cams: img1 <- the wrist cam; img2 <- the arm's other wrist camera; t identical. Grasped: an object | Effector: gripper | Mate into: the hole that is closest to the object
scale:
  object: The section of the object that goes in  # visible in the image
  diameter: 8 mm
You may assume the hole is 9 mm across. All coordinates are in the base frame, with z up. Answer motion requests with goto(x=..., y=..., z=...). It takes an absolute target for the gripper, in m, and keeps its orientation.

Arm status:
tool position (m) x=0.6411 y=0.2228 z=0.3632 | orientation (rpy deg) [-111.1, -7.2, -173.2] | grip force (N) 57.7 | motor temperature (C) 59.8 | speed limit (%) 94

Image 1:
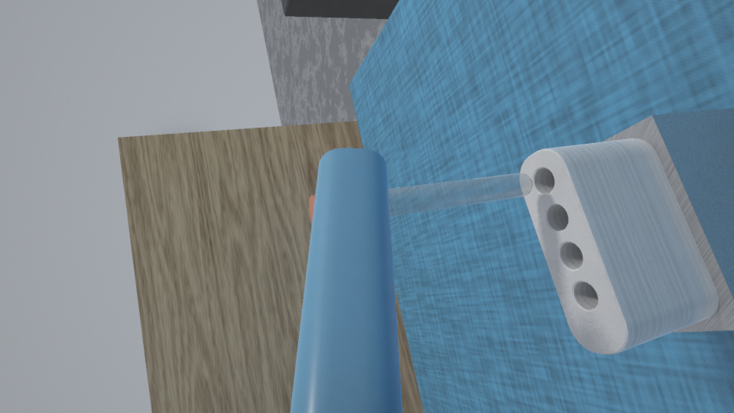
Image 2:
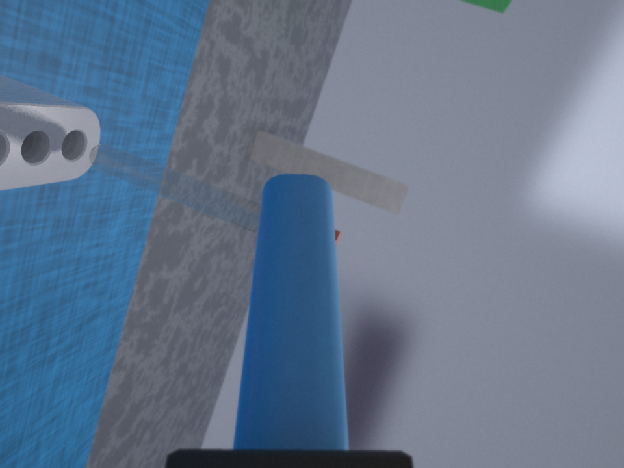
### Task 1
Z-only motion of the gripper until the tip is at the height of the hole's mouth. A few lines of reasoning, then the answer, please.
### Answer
Now at x=0.6411 y=0.2228 z=0.3632
Move by x=0.0000 y=0.0000 z=-0.0063
x: 0.6411 + 0.0000 = 0.6411
y: 0.2228 + 0.0000 = 0.2228
z: 0.3632 - 0.0063 = 0.3569
So: goto(x=0.6411, y=0.2228, z=0.3569)

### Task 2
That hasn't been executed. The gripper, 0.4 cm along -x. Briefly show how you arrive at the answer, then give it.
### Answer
Now at x=0.6411 y=0.2228 z=0.3632
Move by x=-0.0040 y=0.0000 z=0.0000
x: 0.6411 - 0.0040 = 0.6371
y: 0.2228 + 0.0000 = 0.2228
z: 0.3632 + 0.0000 = 0.3632
So: goto(x=0.6371, y=0.2228, z=0.3632)
